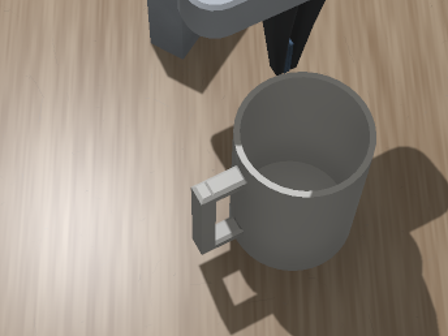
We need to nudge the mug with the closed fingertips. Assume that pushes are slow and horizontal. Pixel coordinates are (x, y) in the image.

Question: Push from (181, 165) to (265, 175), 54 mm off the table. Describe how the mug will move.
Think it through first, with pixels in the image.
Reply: In the image, it goes mostly right.
The center of mass is at (286, 185). Projected to the push's height, it's at (288, 179).
The push's line passes through the center of mass.
Pushing right, through the center of mass, slides it with almost no turn.
Answer: It slides along with almost no turn.
